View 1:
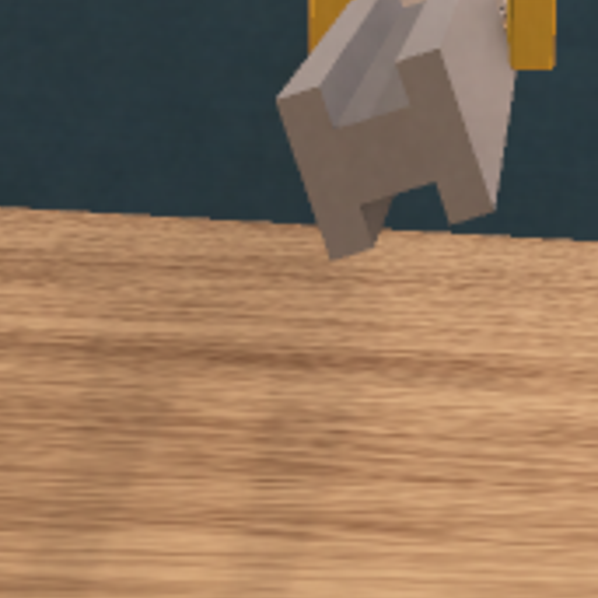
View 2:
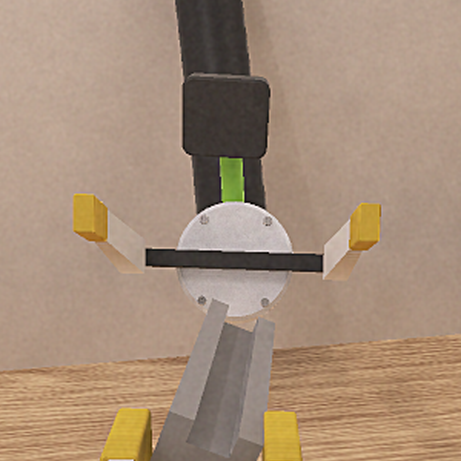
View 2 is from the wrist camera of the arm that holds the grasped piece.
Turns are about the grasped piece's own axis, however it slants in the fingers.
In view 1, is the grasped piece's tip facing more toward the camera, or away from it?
toward
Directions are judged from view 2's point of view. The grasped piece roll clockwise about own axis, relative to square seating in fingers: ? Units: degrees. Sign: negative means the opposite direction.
+20
